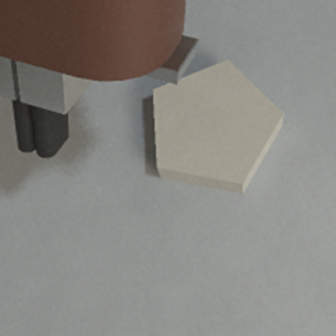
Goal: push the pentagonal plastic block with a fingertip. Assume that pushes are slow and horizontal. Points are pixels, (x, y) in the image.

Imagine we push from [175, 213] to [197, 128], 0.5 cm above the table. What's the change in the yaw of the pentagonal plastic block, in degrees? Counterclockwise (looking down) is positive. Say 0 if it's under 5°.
-24
